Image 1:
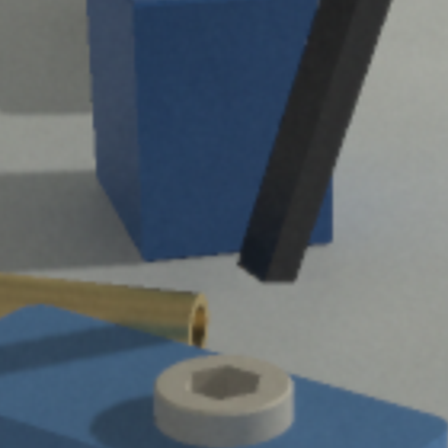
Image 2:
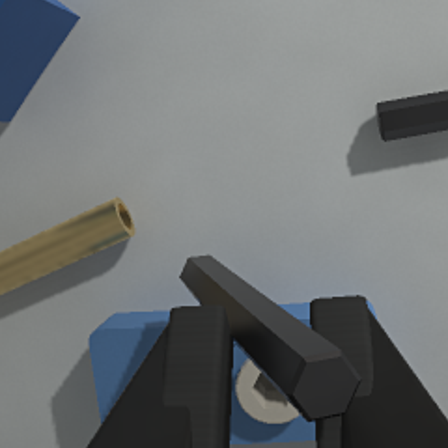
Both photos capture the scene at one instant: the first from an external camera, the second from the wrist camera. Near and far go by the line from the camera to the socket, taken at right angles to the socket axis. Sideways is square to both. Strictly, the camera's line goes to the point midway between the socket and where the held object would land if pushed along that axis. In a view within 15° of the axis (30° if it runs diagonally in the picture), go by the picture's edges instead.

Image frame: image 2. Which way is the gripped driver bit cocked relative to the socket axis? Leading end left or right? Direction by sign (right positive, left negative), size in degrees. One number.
-18

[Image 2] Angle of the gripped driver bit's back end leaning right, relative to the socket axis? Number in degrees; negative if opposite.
18

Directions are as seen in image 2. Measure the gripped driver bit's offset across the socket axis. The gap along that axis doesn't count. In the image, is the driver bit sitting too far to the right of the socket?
No

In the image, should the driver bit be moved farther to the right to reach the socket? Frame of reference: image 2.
Yes

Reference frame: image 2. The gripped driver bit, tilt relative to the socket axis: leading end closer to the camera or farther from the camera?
farther

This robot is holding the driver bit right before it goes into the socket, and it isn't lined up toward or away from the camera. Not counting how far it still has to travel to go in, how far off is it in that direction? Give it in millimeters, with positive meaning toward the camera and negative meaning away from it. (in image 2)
+19 mm

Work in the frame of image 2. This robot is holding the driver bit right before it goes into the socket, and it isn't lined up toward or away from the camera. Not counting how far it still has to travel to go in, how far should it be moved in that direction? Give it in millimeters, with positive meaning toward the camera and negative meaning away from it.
-19 mm

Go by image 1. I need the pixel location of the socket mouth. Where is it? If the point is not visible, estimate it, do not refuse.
(223, 382)

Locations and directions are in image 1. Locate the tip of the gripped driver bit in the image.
(266, 267)

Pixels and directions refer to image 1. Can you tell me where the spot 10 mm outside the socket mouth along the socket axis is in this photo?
(221, 302)

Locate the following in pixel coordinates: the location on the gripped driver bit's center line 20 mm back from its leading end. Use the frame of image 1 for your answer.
(311, 133)

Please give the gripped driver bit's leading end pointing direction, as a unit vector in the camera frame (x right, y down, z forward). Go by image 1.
[-0.28, 0.67, 0.69]

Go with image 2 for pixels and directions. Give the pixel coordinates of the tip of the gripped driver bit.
(200, 274)

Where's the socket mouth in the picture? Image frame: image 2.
(273, 390)

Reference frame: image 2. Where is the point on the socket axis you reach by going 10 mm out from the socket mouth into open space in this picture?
(270, 407)

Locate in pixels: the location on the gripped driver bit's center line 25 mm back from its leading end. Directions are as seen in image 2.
(227, 299)

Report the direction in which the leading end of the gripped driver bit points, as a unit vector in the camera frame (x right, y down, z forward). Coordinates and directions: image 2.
[-0.34, -0.03, 0.94]

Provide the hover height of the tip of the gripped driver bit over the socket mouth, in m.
0.003

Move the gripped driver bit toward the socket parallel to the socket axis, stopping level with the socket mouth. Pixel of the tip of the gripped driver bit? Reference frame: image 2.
(202, 271)

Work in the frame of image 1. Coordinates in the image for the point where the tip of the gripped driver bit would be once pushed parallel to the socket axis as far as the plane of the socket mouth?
(267, 285)

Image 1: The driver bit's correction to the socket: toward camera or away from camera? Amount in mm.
Toward camera, 29 mm.
